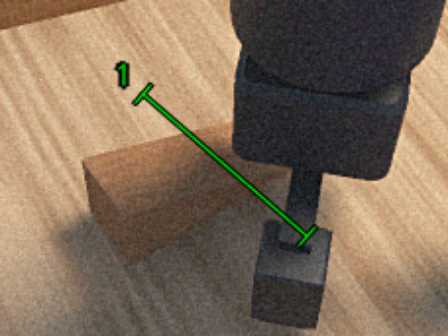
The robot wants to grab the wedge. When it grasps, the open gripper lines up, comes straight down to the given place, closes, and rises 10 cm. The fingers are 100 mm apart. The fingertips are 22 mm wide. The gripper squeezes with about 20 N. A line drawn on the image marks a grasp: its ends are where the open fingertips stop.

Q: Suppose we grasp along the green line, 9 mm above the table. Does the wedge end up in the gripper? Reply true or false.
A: true
